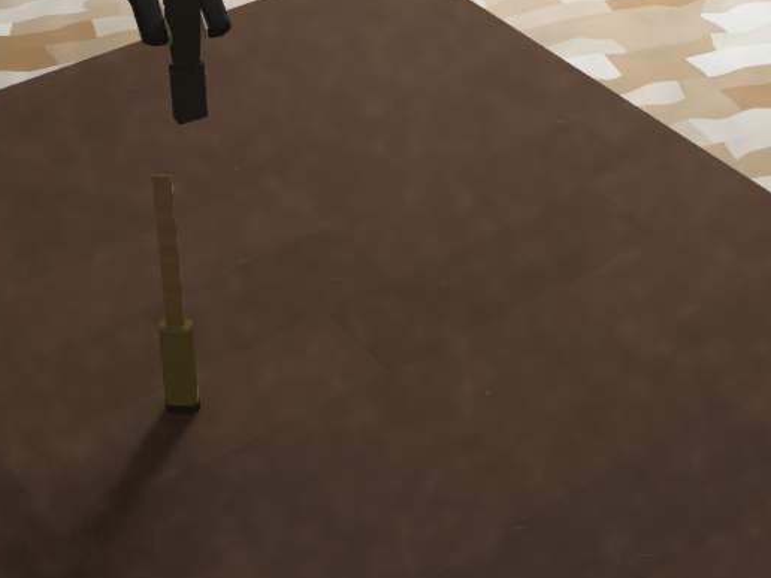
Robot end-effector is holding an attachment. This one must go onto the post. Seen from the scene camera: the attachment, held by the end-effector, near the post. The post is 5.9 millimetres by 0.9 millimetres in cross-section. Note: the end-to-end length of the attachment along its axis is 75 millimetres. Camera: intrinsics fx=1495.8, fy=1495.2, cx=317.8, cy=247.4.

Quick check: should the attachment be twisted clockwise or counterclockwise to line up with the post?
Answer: clockwise
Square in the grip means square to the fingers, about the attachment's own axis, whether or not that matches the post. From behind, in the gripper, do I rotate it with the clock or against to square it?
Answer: with
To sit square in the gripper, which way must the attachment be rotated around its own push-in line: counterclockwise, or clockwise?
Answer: It must be rotated clockwise, by 11 degrees.
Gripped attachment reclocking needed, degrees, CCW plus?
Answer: -11°
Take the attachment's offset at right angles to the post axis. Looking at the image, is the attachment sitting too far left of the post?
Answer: No
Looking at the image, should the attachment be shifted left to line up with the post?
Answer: Yes
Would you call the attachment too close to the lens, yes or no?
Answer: No
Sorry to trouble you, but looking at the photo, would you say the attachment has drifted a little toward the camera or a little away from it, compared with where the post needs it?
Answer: away
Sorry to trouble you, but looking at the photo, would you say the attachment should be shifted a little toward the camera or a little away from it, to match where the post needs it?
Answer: toward
